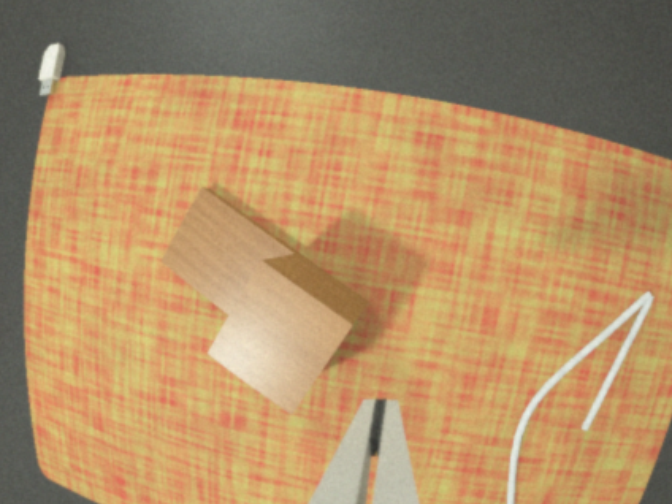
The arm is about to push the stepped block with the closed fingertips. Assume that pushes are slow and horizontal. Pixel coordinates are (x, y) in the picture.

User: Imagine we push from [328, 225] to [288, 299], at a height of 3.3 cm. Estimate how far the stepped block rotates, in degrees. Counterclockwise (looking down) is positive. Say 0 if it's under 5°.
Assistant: 0
